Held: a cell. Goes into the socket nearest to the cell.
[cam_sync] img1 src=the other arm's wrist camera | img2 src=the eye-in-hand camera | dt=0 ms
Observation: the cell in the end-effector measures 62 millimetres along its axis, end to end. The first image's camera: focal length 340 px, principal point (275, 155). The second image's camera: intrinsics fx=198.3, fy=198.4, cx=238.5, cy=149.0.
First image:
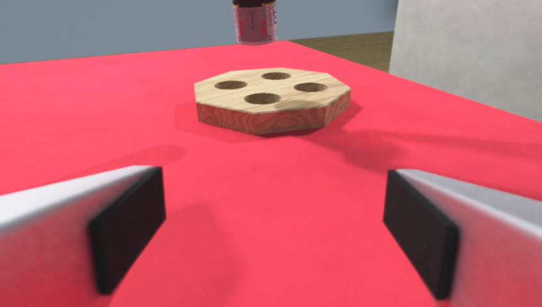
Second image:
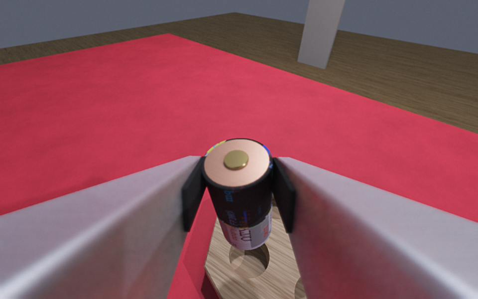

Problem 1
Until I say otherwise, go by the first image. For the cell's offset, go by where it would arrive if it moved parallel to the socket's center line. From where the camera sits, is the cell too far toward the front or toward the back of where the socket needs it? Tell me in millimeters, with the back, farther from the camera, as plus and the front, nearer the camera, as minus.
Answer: -3 mm
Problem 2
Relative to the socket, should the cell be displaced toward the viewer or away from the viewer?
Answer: Away from the viewer
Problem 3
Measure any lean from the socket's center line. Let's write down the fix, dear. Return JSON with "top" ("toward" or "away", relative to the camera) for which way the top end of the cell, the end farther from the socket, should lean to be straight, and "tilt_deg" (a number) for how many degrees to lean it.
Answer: {"top": "away", "tilt_deg": 6}
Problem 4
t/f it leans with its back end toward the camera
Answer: true
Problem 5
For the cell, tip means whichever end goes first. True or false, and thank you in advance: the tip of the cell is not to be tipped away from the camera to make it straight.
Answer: True
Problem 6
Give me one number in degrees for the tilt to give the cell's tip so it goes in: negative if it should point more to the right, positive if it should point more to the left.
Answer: +3°
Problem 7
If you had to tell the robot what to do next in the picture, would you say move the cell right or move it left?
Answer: I'd say move it right.
